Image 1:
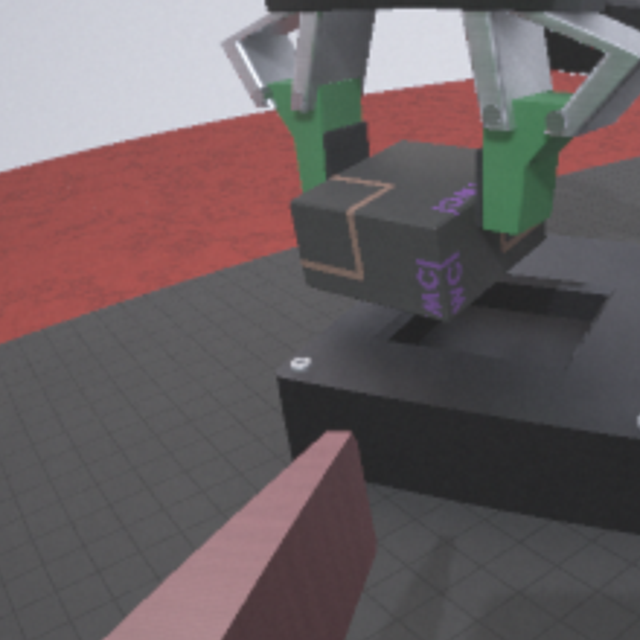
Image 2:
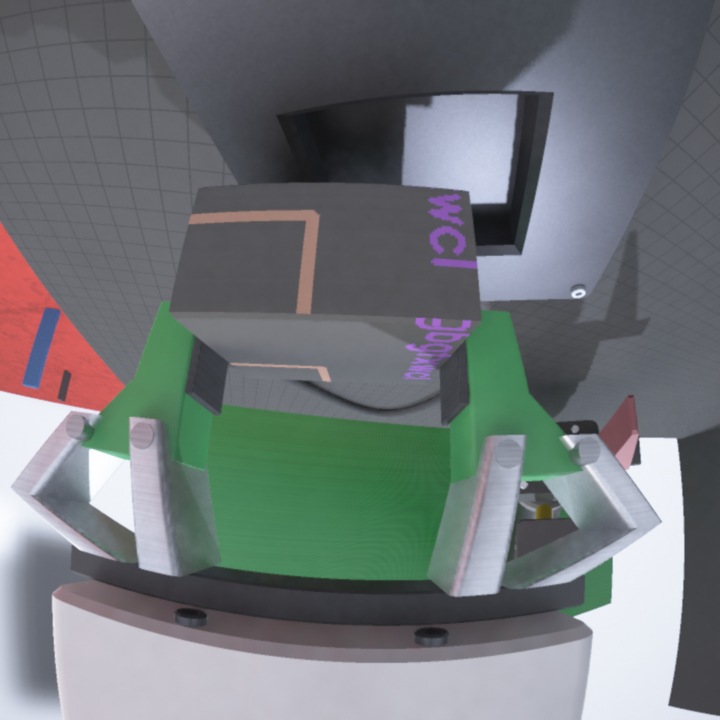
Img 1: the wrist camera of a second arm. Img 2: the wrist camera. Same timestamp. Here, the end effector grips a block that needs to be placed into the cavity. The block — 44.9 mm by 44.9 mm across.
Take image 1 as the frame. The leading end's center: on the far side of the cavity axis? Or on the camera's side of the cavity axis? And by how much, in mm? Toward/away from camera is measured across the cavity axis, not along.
Far side, 5.2 mm
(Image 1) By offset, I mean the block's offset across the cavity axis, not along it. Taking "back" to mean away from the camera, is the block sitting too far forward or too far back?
too far back
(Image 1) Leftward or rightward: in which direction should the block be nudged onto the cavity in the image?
Rightward
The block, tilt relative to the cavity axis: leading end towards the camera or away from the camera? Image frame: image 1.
Away
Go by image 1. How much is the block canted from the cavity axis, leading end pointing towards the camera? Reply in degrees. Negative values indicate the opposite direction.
-6
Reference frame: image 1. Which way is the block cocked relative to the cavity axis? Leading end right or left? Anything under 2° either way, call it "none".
Right
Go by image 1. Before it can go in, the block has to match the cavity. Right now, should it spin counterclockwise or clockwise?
counterclockwise
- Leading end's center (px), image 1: (428, 263)
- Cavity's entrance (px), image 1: (502, 310)
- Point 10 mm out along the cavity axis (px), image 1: (501, 274)
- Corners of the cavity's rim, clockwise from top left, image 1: (383, 336), (456, 270), (609, 288), (562, 362)
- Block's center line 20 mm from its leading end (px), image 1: (418, 191)
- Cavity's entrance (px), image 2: (424, 191)
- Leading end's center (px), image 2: (336, 248)
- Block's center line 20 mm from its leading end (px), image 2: (330, 339)
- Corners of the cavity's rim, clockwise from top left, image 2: (289, 121), (542, 100), (515, 250), (344, 260)
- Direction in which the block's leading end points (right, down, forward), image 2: [0.04, -0.97, 0.24]
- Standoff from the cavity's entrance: 11.8 mm
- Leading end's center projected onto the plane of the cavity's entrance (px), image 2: (340, 208)
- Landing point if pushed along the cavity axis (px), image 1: (430, 305)
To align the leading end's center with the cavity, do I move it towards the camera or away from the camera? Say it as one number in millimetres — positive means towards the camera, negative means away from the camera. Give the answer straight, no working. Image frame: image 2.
5.6
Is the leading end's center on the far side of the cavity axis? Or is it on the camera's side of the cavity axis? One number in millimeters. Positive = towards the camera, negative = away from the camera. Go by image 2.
-5.6
